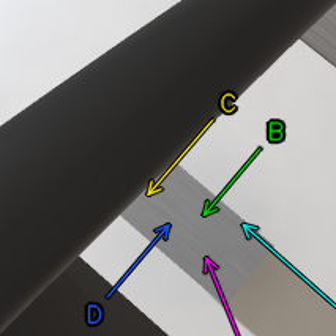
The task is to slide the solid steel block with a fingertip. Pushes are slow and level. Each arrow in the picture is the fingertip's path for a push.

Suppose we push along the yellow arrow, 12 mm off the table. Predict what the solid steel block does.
It slides, and turns counterclockwise by about 30° (seen from above).
